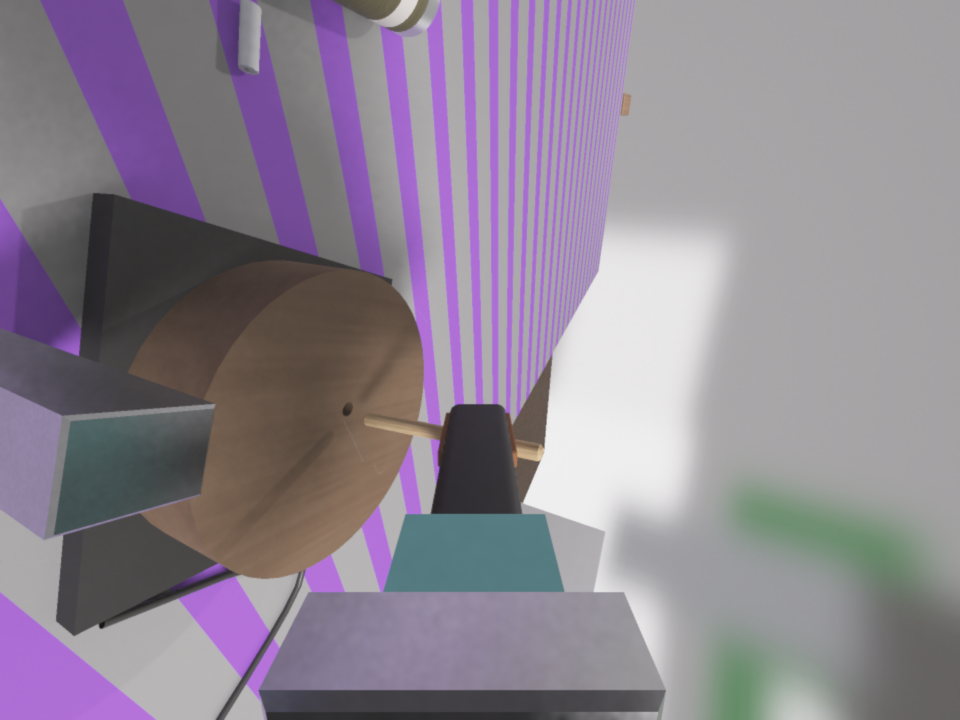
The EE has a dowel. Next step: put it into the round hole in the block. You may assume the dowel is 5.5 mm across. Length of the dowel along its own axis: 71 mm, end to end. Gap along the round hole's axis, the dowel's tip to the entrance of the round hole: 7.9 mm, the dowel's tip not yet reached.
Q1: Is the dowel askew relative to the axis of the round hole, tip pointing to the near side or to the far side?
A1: far side
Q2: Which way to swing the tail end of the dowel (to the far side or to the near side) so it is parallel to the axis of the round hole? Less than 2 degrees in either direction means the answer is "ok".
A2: far side
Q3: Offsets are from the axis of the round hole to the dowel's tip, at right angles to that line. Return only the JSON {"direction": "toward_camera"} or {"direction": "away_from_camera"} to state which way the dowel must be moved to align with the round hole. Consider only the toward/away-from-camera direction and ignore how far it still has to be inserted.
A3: {"direction": "toward_camera"}
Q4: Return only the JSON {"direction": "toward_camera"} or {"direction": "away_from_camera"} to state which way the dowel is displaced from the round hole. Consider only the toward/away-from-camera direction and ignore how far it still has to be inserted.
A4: {"direction": "away_from_camera"}
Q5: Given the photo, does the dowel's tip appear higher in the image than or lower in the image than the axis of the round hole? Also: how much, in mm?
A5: 1.2 mm lower
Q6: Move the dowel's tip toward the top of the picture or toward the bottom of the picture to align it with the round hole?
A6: up
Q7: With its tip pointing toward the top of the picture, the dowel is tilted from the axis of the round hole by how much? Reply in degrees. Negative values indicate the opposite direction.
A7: -5
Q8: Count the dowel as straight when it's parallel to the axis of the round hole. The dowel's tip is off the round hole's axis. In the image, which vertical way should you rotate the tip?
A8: Up
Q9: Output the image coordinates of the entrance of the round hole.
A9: (347, 409)
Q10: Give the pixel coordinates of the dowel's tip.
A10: (366, 418)
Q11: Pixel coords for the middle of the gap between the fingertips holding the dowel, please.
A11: (477, 432)
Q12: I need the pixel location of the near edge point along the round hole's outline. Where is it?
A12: (343, 407)
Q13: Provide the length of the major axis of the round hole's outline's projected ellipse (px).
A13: 15
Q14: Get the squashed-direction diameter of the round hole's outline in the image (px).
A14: 9
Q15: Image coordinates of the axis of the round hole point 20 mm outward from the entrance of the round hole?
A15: (389, 421)
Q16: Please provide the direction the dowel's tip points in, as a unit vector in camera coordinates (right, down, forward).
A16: [-0.92, -0.10, 0.39]
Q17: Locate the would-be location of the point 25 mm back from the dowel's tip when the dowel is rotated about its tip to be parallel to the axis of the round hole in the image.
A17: (420, 434)
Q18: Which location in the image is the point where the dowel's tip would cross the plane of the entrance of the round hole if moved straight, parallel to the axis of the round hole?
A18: (350, 413)
